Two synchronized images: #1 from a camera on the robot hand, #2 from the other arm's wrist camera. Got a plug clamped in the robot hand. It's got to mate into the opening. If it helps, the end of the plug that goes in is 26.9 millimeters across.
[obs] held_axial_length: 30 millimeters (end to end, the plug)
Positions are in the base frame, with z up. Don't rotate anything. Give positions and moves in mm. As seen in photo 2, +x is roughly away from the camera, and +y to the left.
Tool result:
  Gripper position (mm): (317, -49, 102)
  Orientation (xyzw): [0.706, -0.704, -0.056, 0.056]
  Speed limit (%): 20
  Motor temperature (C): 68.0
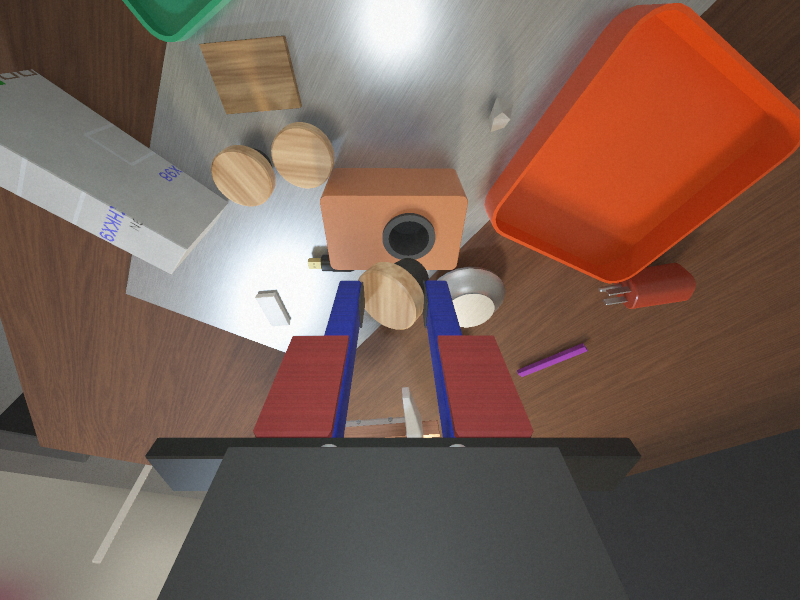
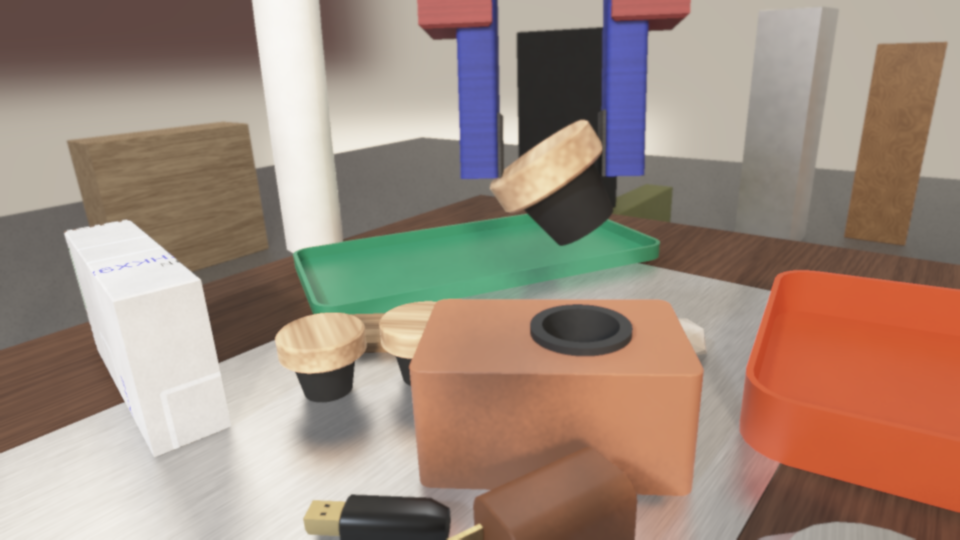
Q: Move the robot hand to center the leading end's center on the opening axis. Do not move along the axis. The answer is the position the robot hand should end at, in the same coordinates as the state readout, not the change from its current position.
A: (318, -48, 102)
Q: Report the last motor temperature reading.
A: 68.0 C
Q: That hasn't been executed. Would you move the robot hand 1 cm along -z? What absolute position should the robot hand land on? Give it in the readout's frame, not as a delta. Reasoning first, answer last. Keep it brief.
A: Now at (317, -49, 102)
Move by (0, 0, -10)
x: 317 + 0 = 317
y: -49 + 0 = -49
z: 102 - 10 = 92
Answer: (317, -49, 92)
